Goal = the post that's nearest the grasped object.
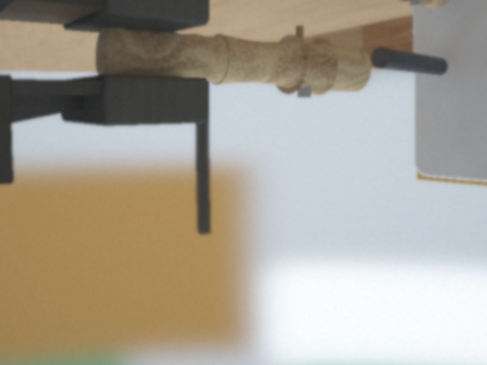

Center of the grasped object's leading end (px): [355, 69]
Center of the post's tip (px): [380, 57]
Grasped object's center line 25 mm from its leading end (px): [283, 63]
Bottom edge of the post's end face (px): [378, 68]
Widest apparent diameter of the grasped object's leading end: 45 px
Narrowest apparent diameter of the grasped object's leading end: 31 px
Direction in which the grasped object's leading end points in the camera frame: [0.82, 0.01, 0.57]
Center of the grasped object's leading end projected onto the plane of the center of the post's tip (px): [380, 72]

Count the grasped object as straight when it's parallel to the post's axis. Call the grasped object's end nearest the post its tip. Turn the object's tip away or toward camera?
away

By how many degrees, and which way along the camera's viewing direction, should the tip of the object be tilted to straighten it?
10° away from the camera

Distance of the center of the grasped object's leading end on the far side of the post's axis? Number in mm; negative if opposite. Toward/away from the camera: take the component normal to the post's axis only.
-0.7
